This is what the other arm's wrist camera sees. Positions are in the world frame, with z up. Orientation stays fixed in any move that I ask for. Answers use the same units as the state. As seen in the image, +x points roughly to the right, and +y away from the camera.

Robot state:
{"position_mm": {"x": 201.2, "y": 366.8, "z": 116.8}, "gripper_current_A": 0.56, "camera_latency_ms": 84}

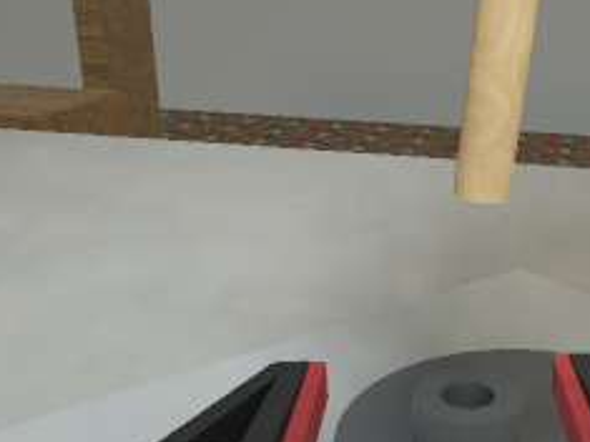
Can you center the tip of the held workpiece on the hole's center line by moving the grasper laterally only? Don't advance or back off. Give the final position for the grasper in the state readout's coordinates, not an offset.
{"x": 200.2, "y": 362.3, "z": 116.8}

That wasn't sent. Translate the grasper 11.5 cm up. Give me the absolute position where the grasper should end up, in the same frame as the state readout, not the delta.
{"x": 201.2, "y": 366.8, "z": 231.8}
